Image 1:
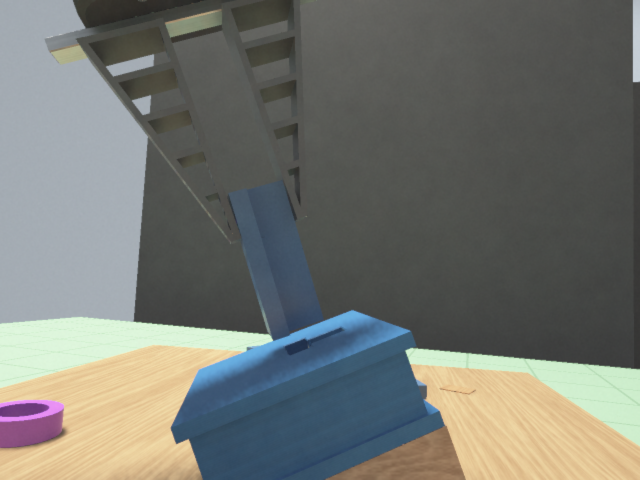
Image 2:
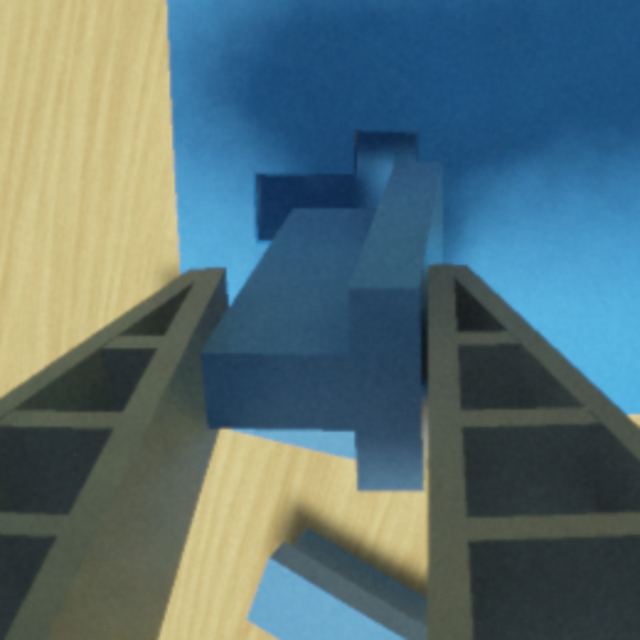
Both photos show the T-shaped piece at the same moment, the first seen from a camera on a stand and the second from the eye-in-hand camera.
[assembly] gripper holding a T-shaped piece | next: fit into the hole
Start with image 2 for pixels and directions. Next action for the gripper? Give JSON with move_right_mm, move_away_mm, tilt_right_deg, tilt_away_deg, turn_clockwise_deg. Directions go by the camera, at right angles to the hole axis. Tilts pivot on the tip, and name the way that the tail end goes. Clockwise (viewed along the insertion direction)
{"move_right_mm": -5.9, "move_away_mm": -0.4, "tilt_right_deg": 3, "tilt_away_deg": 4, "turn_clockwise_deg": 2}
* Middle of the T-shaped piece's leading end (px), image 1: (296, 326)
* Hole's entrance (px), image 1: (315, 339)
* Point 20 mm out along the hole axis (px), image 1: (299, 294)
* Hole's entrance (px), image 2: (335, 209)
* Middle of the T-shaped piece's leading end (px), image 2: (368, 235)
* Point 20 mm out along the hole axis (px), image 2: (324, 254)
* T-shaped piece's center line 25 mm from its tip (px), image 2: (349, 285)
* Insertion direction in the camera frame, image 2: [-0.01, -0.35, 0.94]
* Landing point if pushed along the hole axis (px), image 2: (370, 219)
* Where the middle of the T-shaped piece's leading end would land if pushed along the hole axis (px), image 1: (302, 343)

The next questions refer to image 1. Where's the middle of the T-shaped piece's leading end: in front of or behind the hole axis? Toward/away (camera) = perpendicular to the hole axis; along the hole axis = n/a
Behind

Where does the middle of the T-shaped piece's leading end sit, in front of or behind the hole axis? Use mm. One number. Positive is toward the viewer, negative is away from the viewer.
-1.1
